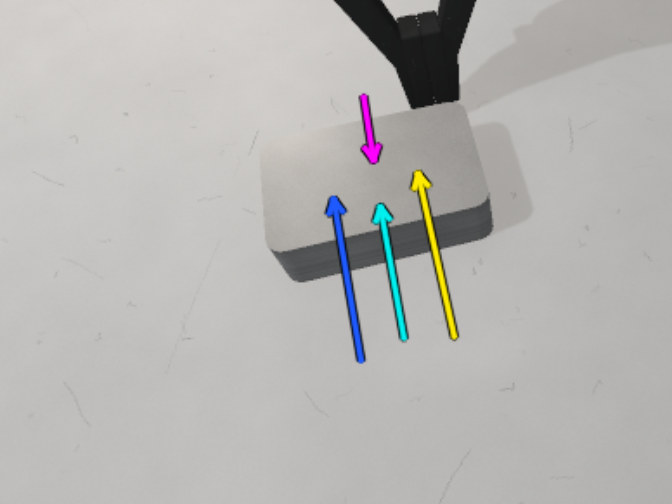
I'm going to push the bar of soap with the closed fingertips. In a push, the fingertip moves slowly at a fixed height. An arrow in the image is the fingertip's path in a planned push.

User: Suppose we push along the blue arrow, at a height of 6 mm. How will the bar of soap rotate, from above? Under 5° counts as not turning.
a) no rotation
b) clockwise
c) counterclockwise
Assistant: b
